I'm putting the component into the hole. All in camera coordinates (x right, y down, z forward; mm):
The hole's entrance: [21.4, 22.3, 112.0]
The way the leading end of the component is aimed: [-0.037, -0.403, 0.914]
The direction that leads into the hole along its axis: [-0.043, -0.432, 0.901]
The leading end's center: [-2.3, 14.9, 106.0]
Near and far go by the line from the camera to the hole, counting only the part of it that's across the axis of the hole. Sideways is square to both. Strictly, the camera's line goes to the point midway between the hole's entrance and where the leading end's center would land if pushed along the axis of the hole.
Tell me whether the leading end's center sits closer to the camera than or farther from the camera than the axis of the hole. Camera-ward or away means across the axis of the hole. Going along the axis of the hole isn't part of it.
closer
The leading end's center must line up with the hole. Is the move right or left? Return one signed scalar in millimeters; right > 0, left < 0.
21.3
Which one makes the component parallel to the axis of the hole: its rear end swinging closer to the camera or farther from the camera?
farther
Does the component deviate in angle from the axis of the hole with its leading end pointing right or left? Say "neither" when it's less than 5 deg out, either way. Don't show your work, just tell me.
neither
